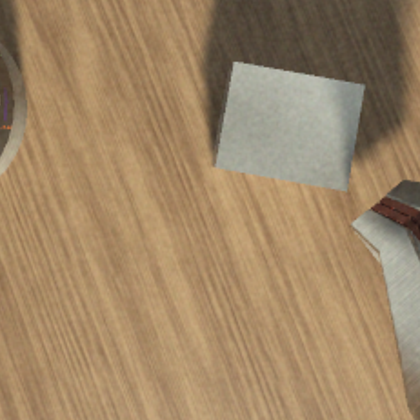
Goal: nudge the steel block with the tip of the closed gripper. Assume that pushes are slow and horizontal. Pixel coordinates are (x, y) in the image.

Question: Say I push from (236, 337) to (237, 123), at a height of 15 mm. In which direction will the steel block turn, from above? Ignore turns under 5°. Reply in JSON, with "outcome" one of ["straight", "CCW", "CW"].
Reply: {"outcome": "CW"}

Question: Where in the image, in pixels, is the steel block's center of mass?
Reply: (283, 127)

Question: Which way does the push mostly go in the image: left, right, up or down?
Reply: up
